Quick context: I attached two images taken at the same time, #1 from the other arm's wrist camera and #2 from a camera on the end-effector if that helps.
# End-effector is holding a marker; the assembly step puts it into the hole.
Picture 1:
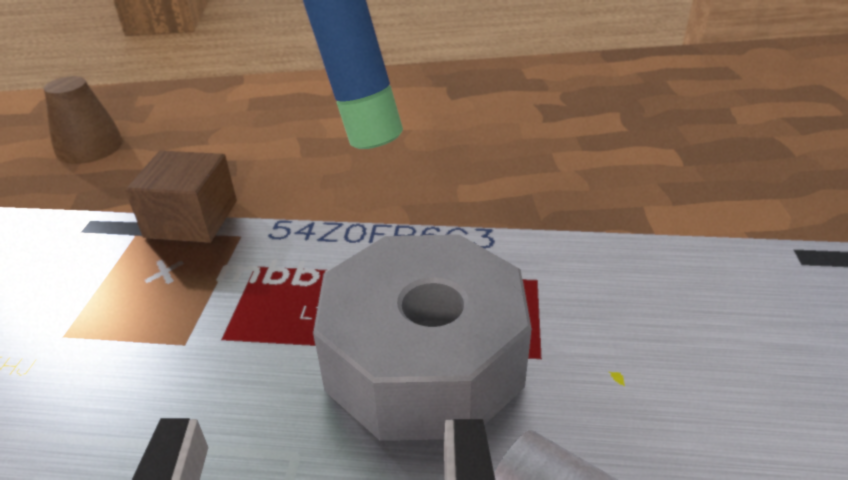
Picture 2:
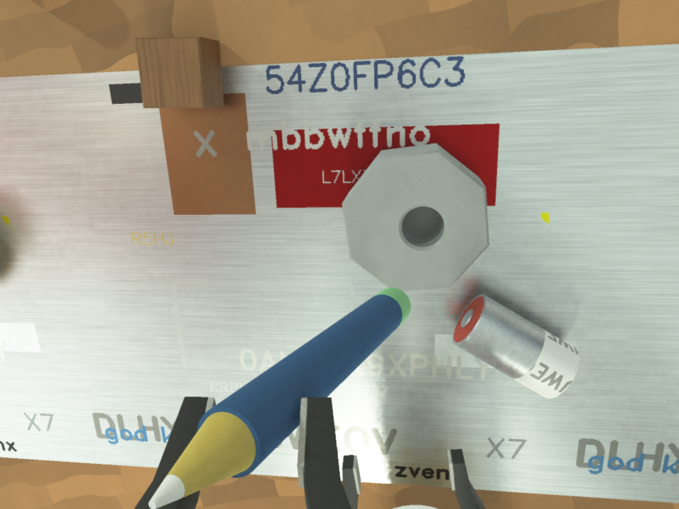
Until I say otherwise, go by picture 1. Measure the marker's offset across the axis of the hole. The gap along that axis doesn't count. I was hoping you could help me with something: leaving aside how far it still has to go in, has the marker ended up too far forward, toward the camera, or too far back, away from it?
forward
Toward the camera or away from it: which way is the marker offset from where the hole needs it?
Toward
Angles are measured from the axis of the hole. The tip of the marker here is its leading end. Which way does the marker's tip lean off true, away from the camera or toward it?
Toward
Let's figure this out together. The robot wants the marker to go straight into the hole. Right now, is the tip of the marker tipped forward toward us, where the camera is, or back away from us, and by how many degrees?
Forward toward us, 11.1 degrees.
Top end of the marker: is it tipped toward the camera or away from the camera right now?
away
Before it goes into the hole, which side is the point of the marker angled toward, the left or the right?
It's angled toward the right.
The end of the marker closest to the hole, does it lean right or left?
It leans right.
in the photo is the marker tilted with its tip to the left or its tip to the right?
right
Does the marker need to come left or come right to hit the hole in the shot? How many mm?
Right, 14.0 mm
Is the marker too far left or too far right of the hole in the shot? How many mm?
Left, 14.0 mm
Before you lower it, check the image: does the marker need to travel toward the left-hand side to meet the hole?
No
